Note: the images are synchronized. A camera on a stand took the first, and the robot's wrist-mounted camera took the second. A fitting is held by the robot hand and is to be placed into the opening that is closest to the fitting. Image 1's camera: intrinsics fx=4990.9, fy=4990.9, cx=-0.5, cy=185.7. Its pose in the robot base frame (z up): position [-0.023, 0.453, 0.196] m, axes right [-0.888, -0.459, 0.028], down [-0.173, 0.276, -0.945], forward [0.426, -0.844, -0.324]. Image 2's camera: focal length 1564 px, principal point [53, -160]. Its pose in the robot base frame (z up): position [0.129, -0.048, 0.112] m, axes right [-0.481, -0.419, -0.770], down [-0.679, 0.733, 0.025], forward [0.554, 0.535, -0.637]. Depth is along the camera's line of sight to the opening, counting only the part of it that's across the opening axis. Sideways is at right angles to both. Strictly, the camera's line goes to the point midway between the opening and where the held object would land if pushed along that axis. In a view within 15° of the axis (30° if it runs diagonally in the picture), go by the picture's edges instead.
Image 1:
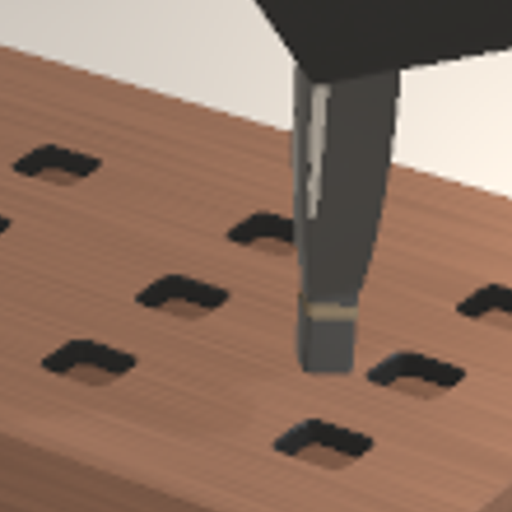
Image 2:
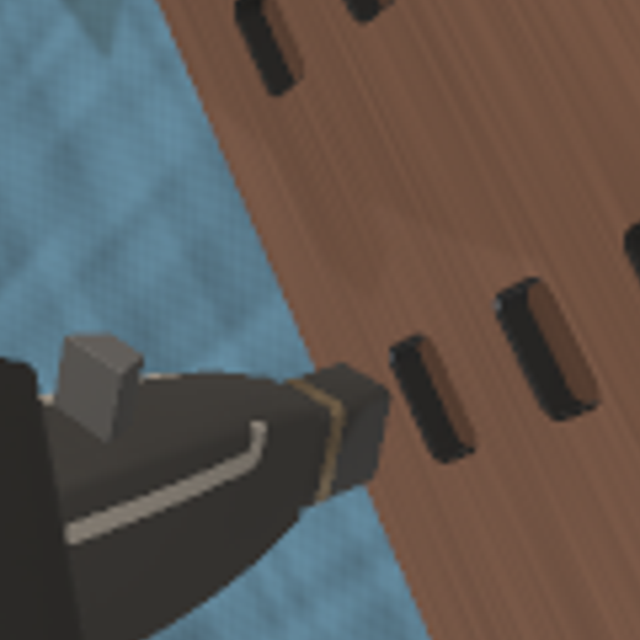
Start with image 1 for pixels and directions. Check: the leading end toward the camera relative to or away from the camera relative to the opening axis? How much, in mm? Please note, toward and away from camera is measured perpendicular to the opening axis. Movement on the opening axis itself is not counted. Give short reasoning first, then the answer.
Image 1: leading end at [323, 363], opening at [323, 444]
Image 2: leading end at [357, 420], opening at [431, 398]
Let g be the gap along the axis, d the offset away from image 1's camera, and s the offset to the right in image 1
s ≈ 0.9 mm
In image 1 it looks 7.8 mm out along the axis: 0.85 g + 0.53 d = 7.8
In image 2 it looks 5.6 mm out along the axis: 0.82 g - 0.42 d - 0.39 s = 5.6
Solving: g = 8.1 mm, d = 1.7 mm
Answer: 1.7 mm away
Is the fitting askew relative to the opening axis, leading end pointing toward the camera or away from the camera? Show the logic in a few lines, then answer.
If it were straight, the fitting would be seen about 59° from end-on
It's seen about 73° from end-on
Its back end leans 73 - 59 = 14° away from the camera, so its leading end points toward the camera
Answer: toward
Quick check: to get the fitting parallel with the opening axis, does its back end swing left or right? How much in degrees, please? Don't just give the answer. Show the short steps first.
Leading end at [323, 363]
20 mm back along its center line: [339, 164]
If it were straight, that would be at [302, 184]
The difference has a component of 39.2 px right
At about 10.49 px/mm, that's 39.2 / 10.49 = 3.7 mm
Its back end leans asin(3.7 / 20) = 11° that way, so its leading end points left
Answer: 11° left
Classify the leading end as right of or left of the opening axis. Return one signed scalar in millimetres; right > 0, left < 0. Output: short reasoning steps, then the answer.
Leading end at [323, 363], opening at [323, 444]
Gap along the axis ≈ 8.1 mm
Pushed straight in, it lands at [331, 433]
Its miss has a component of 9.1 px right
Scale that way ≈ 10.26 px/mm
Offset = 9.1 / 10.26 = 0.9 mm
Answer: 0.9
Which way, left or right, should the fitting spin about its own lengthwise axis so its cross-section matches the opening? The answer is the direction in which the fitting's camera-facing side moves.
right
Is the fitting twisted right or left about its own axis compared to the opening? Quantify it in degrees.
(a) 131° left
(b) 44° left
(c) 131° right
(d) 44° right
b
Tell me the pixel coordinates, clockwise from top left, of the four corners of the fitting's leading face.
[293, 350], [343, 352], [353, 376], [302, 374]
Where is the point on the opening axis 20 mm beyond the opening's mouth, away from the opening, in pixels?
[302, 267]
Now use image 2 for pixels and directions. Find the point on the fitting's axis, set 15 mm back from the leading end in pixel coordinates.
[220, 472]
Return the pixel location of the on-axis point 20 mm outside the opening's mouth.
[215, 488]
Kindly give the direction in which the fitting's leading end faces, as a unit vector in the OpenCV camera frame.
[0.74, 0.02, 0.67]
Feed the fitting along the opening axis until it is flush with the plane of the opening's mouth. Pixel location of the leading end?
[441, 386]
